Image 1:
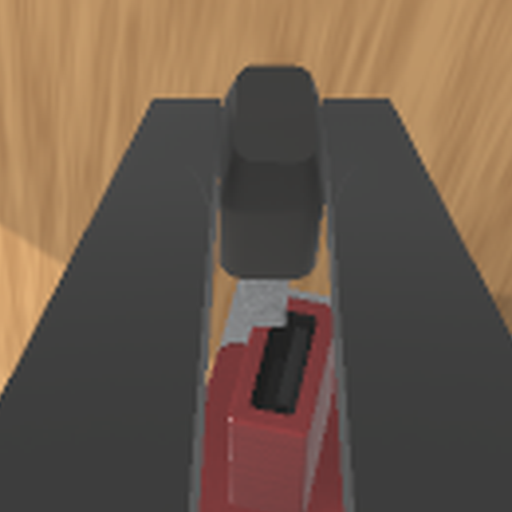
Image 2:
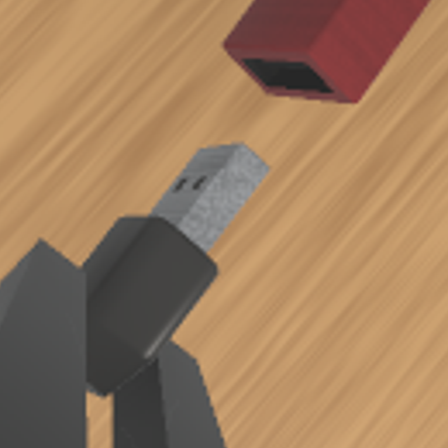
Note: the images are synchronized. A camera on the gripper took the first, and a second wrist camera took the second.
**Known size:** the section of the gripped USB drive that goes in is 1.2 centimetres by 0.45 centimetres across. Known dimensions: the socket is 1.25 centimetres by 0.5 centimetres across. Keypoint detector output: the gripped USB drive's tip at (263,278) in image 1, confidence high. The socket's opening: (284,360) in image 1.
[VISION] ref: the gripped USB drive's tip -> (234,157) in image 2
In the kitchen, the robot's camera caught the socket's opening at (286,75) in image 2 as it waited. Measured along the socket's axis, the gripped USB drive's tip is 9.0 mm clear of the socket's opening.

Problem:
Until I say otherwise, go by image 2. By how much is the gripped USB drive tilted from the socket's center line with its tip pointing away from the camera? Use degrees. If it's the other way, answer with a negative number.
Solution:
1
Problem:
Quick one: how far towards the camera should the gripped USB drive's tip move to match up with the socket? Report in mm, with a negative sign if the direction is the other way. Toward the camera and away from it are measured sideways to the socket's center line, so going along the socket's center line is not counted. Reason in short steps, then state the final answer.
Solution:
Image 2: tip at (234,157), socket at (286,75)
Image 1: tip at (263,278), socket at (284,360)
Let g be the gap along the axis, d the offset away from image 2's camera, and s the offset to the right in image 2
s ≈ 0.7 mm
In image 2 it looks 10.4 mm out along the axis: 0.94 g + 0.34 d = 10.4
In image 1 it looks 8.7 mm out along the axis: 0.46 g + 0.84 d - 0.29 s = 8.7
Solving: g = 9.0 mm, d = 5.7 mm
Answer: 5.7
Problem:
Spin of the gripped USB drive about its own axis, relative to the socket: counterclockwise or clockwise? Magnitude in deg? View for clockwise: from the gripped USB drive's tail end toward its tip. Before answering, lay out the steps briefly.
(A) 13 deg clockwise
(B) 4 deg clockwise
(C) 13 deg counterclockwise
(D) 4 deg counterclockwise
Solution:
Across its tip, its midline runs from (220,143) to (249,170)
Matched to the socket, that would run from (222,144) to (246,170)
So it's rolled about 13° counterclockwise
Answer: C
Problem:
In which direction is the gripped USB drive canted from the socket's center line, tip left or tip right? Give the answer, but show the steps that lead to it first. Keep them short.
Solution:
Tip at (234,157)
20 mm back along its center line: (125,299)
If it were straight, that would be at (130,303)
The difference has a component of 5.8 px left
At about 9.26 px/mm, that's 5.8 / 9.26 = 0.6 mm
Its tail end leans asin(0.6 / 20) = 2° that way, so its tip points right
Answer: Right
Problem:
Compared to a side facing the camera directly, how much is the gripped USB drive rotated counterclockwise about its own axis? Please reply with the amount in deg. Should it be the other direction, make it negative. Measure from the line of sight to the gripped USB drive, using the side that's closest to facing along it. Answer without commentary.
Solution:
-17
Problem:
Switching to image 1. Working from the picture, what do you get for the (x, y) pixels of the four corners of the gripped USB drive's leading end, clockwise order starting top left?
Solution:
(242,229), (283,230), (284,328), (241,327)
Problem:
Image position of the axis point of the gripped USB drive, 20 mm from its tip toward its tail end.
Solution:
(270,174)
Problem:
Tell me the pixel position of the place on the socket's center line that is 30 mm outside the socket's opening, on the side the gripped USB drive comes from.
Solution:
(287,212)
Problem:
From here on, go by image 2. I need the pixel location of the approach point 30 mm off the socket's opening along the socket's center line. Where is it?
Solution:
(124,300)
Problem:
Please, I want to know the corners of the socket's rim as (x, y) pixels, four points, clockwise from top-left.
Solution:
(238,57), (307,62), (335,93), (266,86)
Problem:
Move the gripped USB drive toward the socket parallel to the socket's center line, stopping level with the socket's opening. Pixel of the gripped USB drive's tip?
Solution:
(280,93)
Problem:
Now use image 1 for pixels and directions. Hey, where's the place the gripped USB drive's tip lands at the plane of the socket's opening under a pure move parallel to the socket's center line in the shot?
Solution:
(263,319)
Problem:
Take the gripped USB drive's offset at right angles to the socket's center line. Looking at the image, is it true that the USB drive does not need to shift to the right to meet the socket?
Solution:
No
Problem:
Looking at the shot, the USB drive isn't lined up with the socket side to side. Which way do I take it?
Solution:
Right
